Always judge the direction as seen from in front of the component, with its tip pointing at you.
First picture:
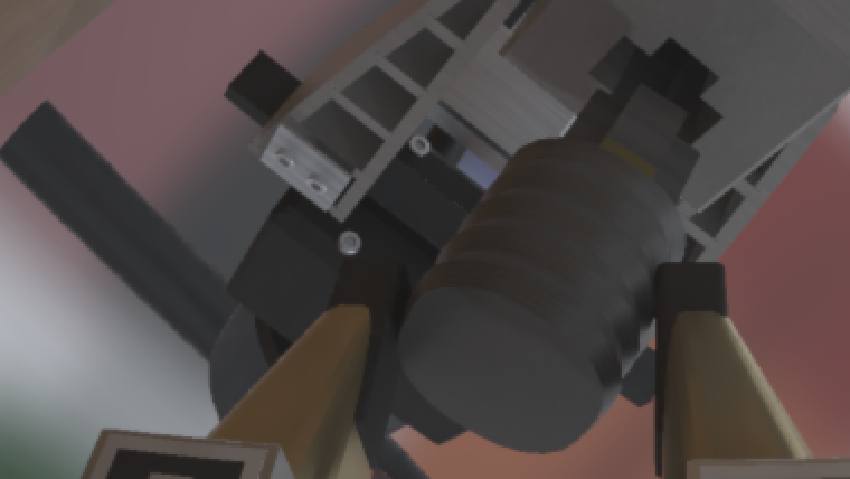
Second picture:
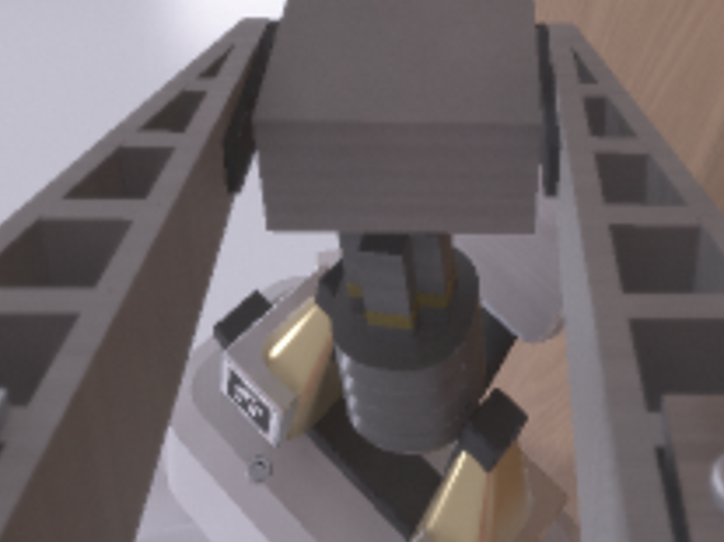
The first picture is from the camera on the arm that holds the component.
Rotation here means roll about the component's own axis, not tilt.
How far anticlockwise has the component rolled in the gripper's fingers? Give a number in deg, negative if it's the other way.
+28
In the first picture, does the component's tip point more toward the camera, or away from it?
Away
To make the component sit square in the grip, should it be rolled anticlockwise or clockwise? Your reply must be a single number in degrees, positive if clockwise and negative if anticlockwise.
+28
